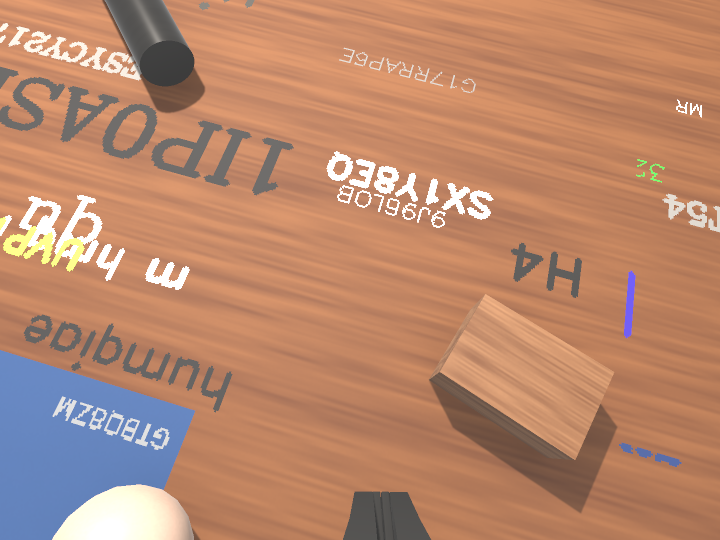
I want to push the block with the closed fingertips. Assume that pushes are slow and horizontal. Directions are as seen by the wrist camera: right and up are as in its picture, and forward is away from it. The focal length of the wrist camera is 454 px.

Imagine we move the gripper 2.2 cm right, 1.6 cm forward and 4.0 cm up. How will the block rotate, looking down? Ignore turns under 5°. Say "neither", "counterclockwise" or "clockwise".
clockwise

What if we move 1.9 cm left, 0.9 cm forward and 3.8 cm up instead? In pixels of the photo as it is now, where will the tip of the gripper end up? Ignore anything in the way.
(311, 355)

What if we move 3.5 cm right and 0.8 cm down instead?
(515, 536)

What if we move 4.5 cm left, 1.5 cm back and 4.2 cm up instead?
(187, 357)
